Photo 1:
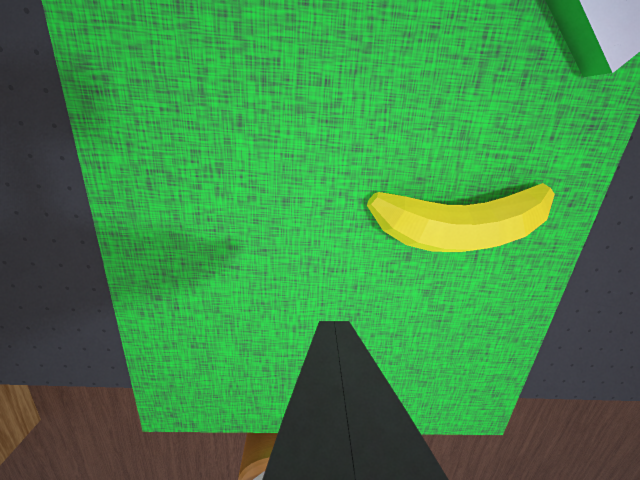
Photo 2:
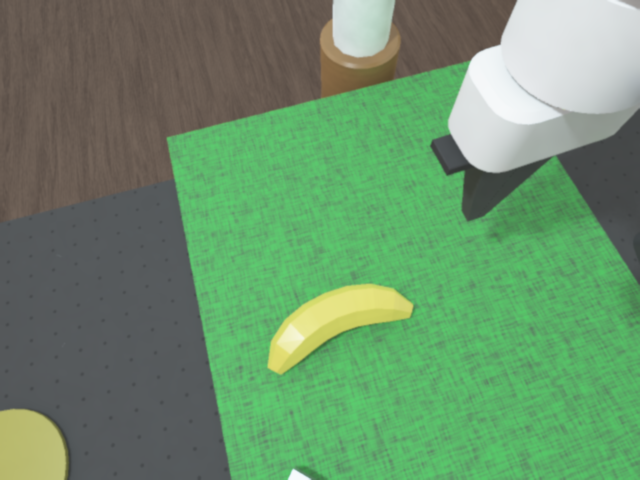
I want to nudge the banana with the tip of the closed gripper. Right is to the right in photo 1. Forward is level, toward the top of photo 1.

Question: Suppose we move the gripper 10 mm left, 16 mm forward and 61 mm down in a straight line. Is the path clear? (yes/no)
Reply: yes
